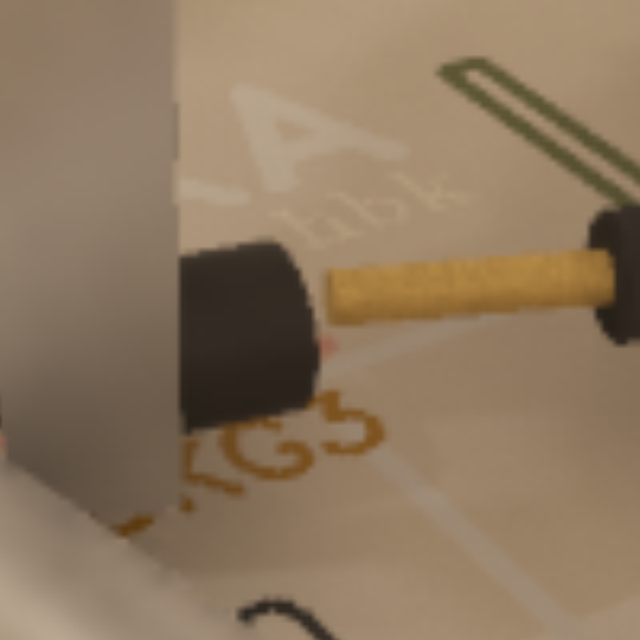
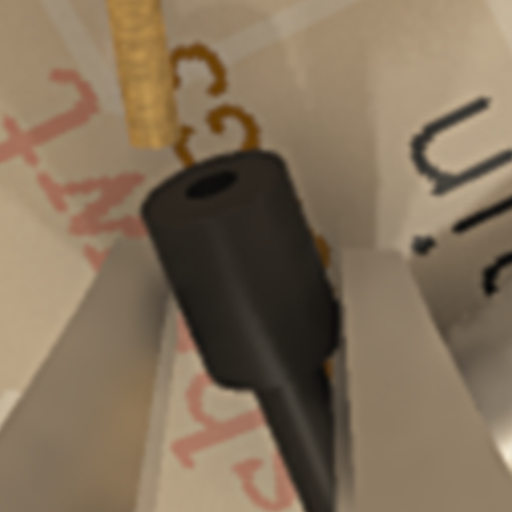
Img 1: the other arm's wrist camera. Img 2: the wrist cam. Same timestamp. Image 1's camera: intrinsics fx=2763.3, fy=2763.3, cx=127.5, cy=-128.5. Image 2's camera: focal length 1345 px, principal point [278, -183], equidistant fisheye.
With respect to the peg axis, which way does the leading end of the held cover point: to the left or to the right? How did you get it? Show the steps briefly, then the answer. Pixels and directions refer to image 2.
Leading end at [211, 185]
30 mm back along its center line: [300, 408]
If it were straight, that would be at [248, 414]
The difference has a component of 51.8 px to the right
At about 8.73 px/mm, that's 51.8 / 8.73 = 5.9 mm
Its rear end leans asin(5.9 / 30) = 11° that way, so its leading end points to the left
Final answer: Left

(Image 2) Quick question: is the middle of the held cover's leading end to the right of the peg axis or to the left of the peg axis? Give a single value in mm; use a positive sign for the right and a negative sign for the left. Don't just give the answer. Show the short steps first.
Leading end at [211, 185], peg at [155, 138]
Gap along the axis ≈ 5.6 mm
Pushed straight on, it lands at [204, 137]
Its miss has a component of 48.2 px to the right
Scale that way ≈ 9.47 px/mm
Offset = 48.2 / 9.47 = 5.1 mm
Final answer: 5.1

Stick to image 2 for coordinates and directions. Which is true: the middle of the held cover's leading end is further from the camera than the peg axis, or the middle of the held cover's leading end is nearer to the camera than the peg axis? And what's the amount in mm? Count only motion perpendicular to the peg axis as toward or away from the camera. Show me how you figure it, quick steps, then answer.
Image 2: leading end at [211, 185], peg at [155, 138]
Image 1: leading end at [284, 324], peg at [329, 298]
Let g be the gap along the axis, d the offset away from image 2's camera, and s the offset to the right in image 2
s ≈ 5.1 mm
In image 2 it looks 5.9 mm out along the axis: 0.92 g - 0.39 d + 0.01 s = 5.9
In image 1 it looks 2.1 mm across the axis (down is positive): 0.74 d + 0.67 s = 2.1
Solving: g = 5.6 mm, d = -1.8 mm
Final answer: 1.8 mm nearer
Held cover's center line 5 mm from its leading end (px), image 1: [236, 333]
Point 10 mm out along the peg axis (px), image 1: [229, 306]
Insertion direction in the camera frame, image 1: [0.99, -0.06, 0.14]
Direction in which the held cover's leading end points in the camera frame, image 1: [0.94, -0.12, 0.33]
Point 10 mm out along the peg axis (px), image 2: [169, 221]
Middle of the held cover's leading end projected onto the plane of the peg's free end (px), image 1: [341, 319]

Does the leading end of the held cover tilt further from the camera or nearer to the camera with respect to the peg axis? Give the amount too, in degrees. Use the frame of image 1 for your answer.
10° further

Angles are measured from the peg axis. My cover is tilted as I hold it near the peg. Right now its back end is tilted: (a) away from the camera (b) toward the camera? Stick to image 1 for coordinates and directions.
b
